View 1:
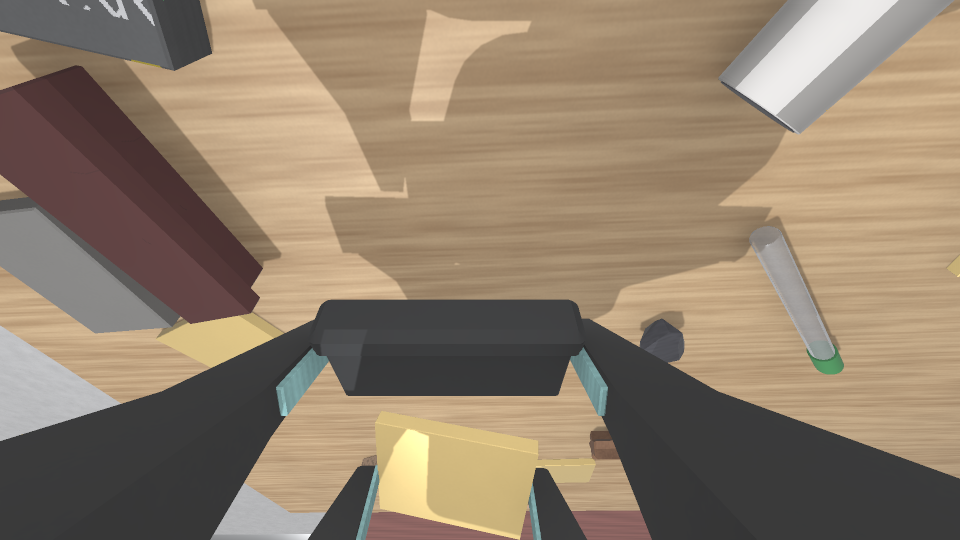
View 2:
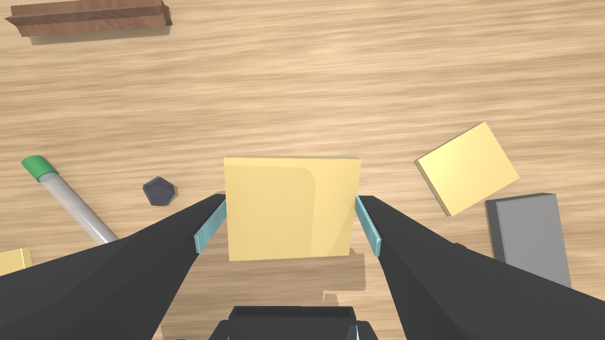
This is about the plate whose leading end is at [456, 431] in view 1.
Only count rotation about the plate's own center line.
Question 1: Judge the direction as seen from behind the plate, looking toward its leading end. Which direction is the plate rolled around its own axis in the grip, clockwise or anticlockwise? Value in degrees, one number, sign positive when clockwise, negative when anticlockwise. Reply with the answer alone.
-10
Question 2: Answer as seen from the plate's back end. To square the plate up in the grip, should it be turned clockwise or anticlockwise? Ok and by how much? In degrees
10 degrees clockwise
